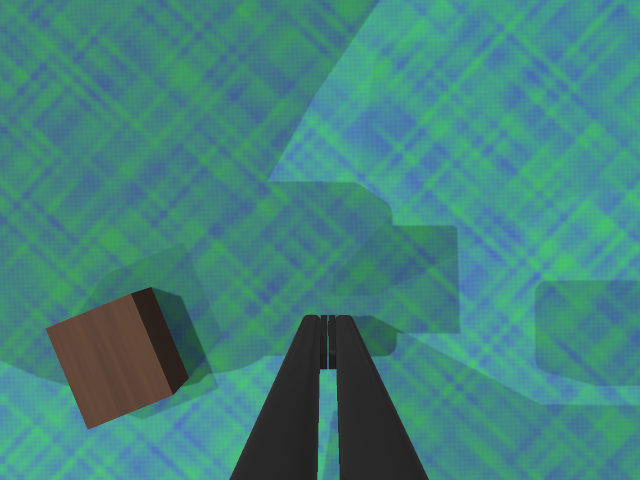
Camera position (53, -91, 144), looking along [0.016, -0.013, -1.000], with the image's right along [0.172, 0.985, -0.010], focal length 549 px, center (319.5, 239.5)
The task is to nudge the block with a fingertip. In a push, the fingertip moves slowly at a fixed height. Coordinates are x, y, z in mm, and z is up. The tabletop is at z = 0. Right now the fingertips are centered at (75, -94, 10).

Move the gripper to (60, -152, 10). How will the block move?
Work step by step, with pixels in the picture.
The push goes from (327, 322) to (82, 301).
In the picture, it goes mostly left.
The center of mass is at (121, 354). Projected to the push's height, it's at (117, 357).
The push's line passes above the center of mass.
Pushing left, above the center of mass, turns it counterclockwise.
Answer: It slides, and turns counterclockwise by about 50° (seen from above).
